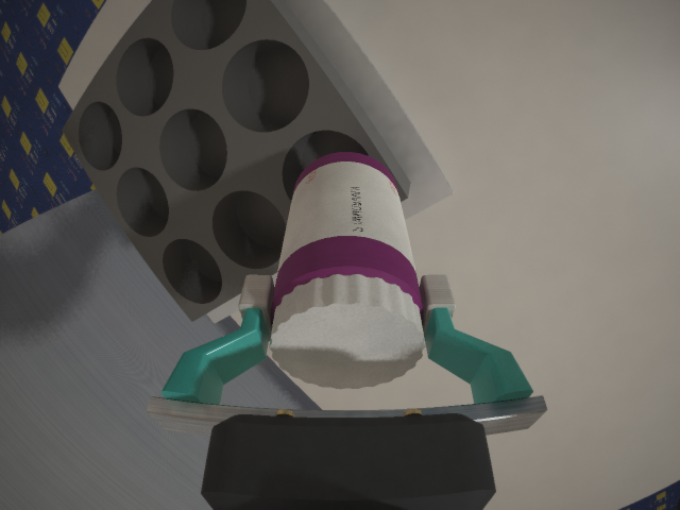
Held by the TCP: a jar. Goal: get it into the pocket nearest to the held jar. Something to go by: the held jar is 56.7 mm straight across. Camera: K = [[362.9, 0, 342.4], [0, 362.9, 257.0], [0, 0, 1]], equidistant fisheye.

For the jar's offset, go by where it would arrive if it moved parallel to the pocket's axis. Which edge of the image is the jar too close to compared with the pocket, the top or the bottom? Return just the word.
bottom
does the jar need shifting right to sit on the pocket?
no
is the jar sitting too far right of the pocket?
yes
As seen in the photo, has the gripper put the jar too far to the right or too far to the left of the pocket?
It has put it too far to the right.
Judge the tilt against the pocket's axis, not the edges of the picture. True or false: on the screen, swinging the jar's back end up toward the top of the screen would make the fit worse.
False
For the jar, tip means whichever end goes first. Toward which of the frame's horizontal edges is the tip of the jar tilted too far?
Toward the top edge
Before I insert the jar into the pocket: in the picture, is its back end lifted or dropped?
Dropped
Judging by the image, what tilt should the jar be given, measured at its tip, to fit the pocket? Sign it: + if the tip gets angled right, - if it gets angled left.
12°
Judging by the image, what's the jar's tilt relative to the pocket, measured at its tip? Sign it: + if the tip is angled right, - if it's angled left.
-12°
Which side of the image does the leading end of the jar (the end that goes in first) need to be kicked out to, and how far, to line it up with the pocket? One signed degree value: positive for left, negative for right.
-12°
